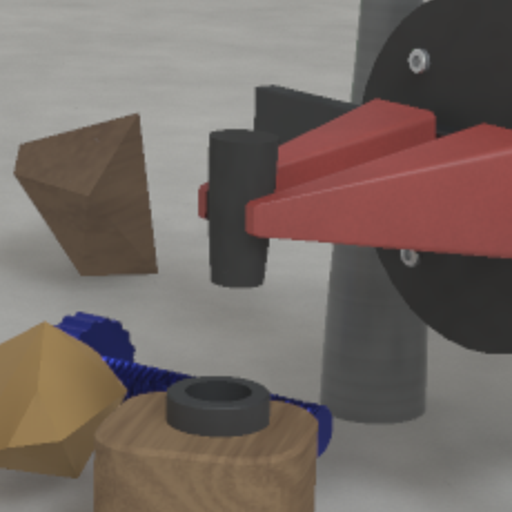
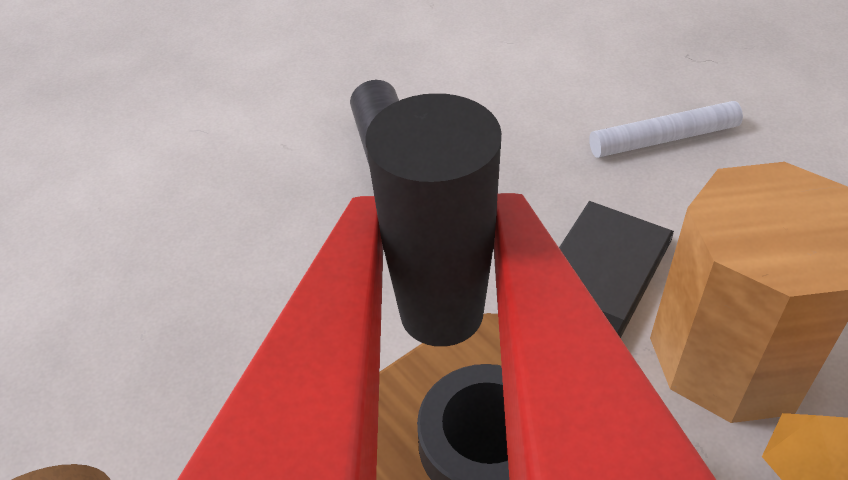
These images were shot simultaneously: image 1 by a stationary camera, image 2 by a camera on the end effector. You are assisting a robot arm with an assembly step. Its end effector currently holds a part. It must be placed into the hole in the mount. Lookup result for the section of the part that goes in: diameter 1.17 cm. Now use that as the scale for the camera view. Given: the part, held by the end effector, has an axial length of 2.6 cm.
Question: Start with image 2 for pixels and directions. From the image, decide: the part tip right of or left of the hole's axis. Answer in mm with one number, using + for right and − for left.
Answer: -5.9
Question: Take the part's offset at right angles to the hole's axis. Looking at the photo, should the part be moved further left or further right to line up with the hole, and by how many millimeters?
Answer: Further right, 5.9 mm
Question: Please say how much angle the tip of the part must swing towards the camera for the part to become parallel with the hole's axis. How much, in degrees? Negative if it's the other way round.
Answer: 1
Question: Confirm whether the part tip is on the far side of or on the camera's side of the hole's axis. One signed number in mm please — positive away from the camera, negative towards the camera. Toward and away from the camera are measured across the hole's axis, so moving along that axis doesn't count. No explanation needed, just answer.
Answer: 0.8
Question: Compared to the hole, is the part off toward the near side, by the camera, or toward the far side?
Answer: Toward the far side, 0.8 mm.
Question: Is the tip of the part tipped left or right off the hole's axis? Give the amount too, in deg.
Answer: right, 1°
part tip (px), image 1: (237, 281)
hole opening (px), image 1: (218, 391)
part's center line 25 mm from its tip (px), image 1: (243, 143)
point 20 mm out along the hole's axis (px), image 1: (221, 285)
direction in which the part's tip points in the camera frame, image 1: [-0.06, 0.97, 0.23]
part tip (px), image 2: (441, 312)
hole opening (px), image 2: (488, 421)
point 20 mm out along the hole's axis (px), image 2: (492, 331)
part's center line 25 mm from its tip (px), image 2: (433, 145)
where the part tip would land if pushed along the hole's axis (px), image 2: (444, 415)
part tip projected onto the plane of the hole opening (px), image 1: (233, 400)
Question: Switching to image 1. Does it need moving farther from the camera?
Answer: Yes.
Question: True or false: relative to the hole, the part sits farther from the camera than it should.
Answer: False
